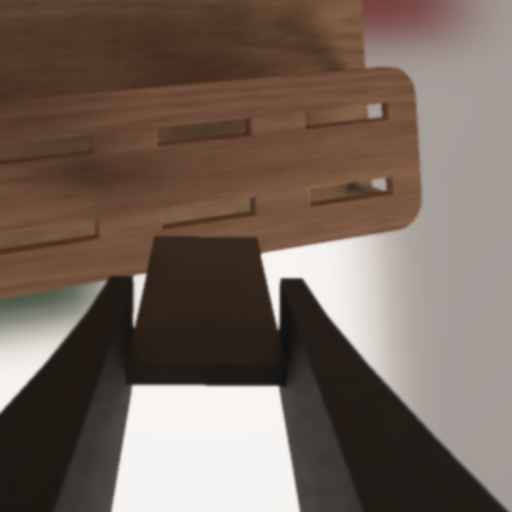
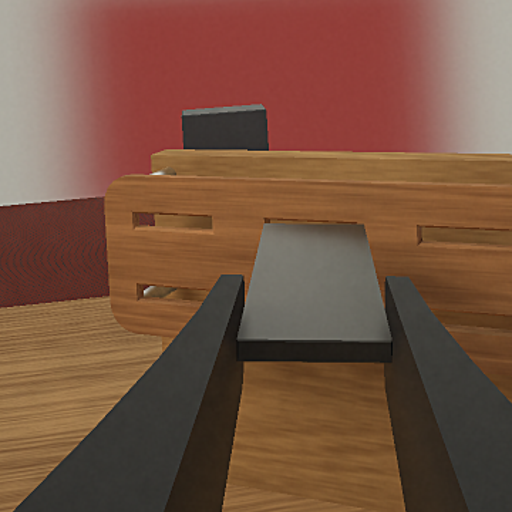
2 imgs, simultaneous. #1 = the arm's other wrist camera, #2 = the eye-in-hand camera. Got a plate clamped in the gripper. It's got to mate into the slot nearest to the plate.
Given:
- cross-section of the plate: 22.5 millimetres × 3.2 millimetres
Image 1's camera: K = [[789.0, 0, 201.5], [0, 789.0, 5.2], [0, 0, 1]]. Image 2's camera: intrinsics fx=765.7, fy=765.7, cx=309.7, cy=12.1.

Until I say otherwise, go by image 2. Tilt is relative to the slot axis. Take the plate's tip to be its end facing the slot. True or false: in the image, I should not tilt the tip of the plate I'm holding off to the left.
True

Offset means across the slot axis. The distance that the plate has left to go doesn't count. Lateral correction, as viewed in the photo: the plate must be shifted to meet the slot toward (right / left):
Left

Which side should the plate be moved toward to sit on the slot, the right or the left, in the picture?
left

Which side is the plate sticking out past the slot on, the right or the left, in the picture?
right

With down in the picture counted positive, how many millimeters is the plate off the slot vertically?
-4 mm

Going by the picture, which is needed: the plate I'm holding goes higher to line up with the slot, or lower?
lower

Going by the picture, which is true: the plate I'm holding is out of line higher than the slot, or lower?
higher

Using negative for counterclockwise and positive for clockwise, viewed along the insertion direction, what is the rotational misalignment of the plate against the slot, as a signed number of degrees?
+4°

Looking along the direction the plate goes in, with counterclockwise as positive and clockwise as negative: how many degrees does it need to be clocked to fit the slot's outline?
4°
